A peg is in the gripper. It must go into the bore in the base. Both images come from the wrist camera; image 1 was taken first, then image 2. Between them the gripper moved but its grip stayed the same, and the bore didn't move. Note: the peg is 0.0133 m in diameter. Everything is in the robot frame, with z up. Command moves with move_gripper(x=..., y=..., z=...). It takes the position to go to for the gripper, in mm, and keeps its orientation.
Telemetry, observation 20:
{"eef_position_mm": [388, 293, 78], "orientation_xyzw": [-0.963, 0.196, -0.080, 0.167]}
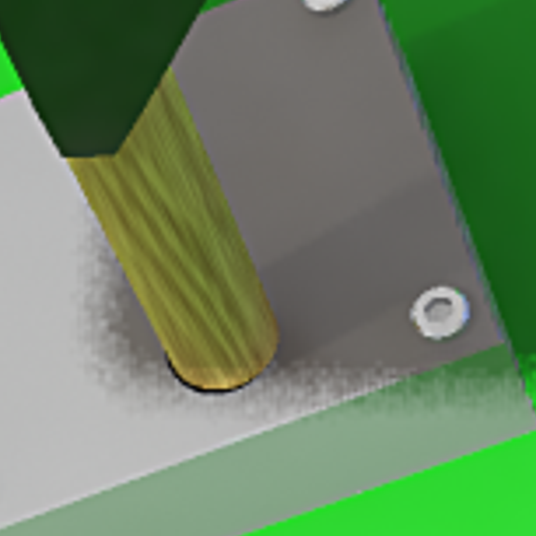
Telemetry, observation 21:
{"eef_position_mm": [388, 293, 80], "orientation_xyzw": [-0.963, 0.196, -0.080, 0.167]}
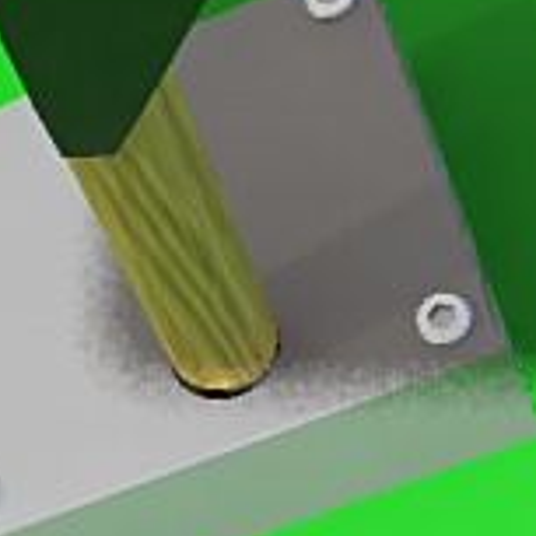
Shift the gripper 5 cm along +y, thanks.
move_gripper(x=388, y=343, z=80)
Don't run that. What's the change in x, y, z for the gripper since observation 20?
[0, 0, 2]
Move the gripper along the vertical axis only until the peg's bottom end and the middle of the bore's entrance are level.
move_gripper(x=388, y=293, z=77)
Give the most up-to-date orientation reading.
[-0.963, 0.196, -0.080, 0.167]
